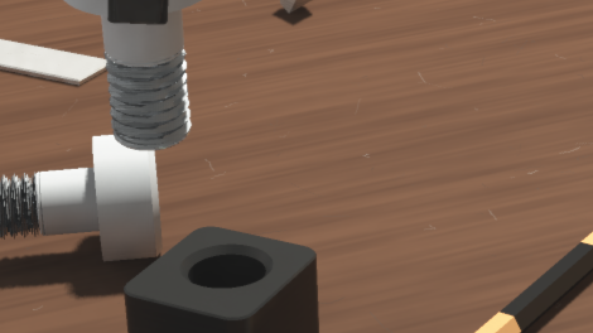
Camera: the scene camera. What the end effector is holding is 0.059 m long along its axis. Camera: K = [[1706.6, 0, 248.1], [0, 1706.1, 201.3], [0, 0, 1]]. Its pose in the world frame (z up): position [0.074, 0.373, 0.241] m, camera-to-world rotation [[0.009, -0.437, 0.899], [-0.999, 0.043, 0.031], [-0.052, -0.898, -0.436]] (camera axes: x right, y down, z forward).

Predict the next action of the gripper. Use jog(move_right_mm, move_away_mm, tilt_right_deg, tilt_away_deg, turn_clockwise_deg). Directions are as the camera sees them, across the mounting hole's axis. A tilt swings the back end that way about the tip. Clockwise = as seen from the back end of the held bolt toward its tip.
jog(16.5, 5.0, 0, 6, 0)
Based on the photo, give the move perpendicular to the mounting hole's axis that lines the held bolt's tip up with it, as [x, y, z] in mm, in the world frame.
[6.2, -16.1, 0.0]
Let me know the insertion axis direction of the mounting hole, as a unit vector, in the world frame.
[0.00, 0.00, -1.00]
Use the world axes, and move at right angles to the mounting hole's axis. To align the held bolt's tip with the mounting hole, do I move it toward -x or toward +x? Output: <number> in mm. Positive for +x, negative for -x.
+6.2
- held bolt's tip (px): x=151, y=132
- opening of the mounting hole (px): x=226, y=265
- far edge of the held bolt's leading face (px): x=151, y=114
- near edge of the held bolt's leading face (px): x=152, y=150
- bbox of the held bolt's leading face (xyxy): [115, 114, 187, 151]
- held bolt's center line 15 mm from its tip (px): x=147, y=79
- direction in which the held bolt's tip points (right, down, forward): [0.05, 0.85, 0.53]
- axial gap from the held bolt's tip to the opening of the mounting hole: 41.8 mm
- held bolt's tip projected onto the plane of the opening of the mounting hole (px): x=164, y=279
